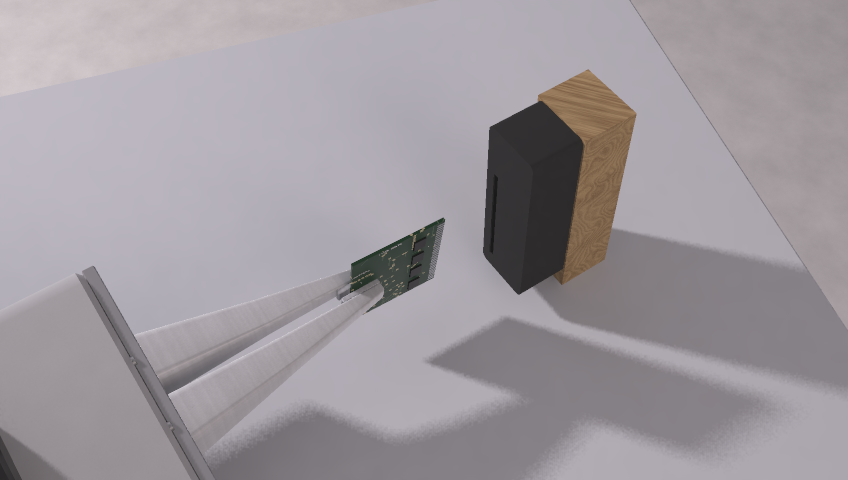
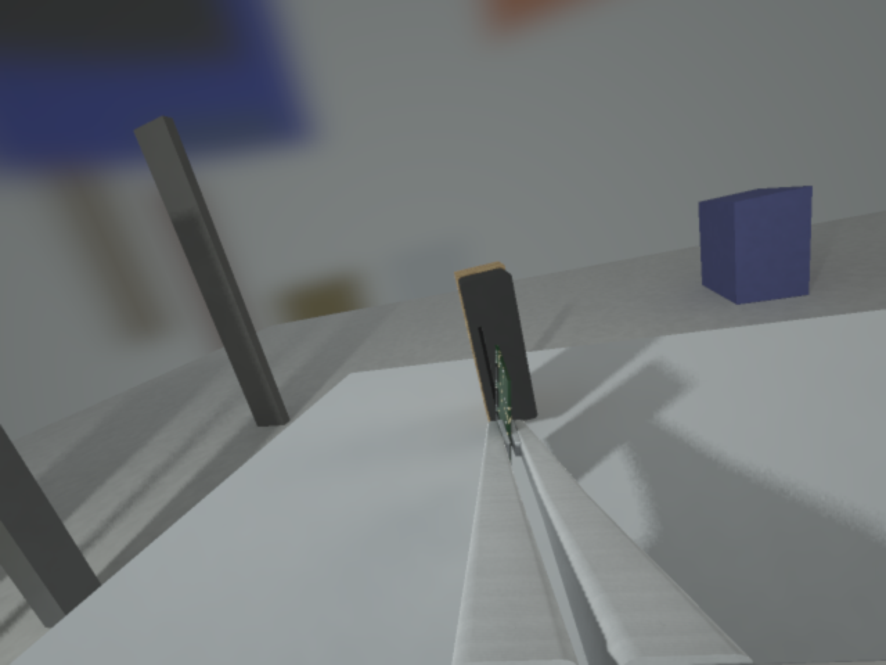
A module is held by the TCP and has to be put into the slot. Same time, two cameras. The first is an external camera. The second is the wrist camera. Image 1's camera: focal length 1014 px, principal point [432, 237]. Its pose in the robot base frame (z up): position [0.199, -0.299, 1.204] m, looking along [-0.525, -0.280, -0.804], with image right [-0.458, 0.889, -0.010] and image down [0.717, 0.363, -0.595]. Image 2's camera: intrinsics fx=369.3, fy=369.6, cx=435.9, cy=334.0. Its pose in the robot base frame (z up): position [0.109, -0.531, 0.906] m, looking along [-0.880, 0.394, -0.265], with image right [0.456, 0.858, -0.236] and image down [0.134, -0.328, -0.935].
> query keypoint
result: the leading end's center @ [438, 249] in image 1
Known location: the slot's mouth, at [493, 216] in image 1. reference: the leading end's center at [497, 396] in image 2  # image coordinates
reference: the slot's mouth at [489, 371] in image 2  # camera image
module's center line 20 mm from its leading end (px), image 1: [402, 267]
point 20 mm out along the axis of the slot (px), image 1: [459, 235]
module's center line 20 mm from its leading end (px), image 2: [501, 413]
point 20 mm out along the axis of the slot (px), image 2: [494, 384]
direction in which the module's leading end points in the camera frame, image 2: [0.05, -0.28, 0.96]
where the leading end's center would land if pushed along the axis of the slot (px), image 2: [490, 374]
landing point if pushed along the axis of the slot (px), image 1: [493, 218]
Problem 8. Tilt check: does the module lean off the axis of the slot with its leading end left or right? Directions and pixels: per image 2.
right
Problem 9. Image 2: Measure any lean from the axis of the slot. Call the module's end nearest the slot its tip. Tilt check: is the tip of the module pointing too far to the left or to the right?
right
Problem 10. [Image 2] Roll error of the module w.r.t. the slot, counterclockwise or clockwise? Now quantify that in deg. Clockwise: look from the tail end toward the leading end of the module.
10° clockwise
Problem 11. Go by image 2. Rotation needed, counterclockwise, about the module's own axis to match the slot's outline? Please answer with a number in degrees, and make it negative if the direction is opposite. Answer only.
10
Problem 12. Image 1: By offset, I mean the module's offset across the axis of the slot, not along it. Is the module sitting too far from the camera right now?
Yes
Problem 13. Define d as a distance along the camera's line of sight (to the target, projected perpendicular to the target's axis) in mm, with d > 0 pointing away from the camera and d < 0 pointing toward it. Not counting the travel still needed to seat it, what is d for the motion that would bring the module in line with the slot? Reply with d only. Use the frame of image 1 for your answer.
-1.5
